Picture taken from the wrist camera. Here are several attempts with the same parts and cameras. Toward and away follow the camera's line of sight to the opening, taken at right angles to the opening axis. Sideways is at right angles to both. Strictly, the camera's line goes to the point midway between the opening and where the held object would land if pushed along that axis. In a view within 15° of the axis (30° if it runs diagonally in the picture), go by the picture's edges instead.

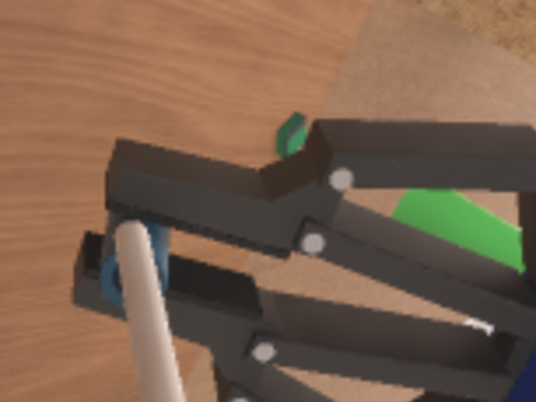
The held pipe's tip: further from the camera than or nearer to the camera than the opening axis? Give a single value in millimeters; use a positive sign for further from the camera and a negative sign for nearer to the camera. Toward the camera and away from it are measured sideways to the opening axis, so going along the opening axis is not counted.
-13
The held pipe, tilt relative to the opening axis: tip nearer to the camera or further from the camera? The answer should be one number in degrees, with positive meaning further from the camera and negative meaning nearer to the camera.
0
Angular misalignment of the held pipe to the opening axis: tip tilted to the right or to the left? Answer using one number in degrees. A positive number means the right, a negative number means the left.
-7
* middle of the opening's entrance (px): (132, 280)
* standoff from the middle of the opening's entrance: 7 mm

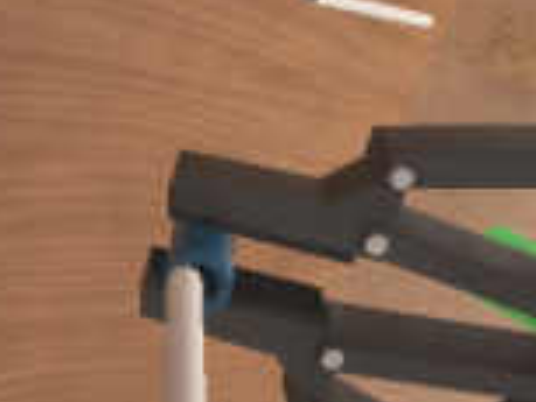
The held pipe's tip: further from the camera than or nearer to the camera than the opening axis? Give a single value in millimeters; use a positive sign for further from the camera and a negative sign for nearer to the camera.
-4
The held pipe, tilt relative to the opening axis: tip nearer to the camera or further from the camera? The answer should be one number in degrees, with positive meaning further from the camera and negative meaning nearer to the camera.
4
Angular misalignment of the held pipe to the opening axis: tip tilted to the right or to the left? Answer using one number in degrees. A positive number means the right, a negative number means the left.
-3
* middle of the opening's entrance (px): (197, 284)
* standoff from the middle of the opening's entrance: 8 mm

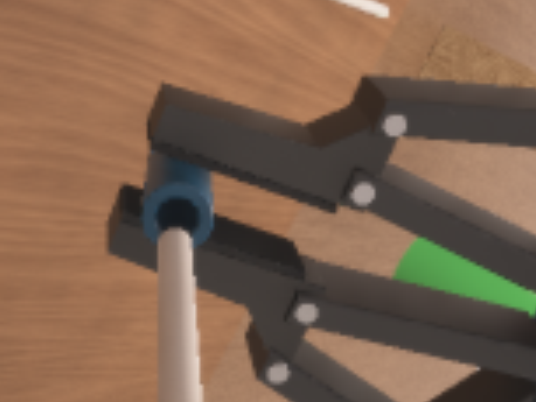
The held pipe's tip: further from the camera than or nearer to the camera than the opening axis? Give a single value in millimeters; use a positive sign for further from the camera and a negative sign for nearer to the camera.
4
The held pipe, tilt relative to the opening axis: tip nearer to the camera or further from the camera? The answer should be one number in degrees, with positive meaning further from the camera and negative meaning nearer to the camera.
-4
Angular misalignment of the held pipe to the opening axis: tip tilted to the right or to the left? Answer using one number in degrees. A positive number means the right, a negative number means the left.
-2
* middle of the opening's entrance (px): (177, 218)
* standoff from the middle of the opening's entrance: 2 mm

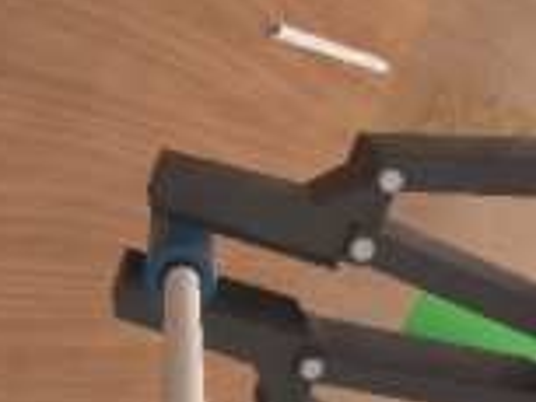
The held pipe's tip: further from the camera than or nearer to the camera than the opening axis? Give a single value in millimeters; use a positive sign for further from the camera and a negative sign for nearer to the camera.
0
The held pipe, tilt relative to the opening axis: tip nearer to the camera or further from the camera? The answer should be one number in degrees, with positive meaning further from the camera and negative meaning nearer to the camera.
0
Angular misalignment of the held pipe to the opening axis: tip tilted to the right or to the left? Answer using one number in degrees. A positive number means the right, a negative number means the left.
0
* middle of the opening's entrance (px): (180, 280)
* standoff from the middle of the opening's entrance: 1 mm

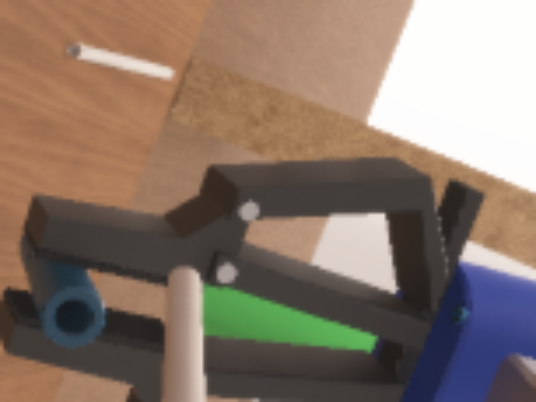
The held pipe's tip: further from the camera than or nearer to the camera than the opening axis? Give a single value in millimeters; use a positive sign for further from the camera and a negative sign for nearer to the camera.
-5
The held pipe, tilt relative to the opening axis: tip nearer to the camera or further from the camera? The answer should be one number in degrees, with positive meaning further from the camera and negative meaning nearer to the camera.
7
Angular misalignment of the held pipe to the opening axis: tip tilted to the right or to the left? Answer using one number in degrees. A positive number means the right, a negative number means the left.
13
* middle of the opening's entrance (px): (73, 318)
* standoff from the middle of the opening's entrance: 21 mm
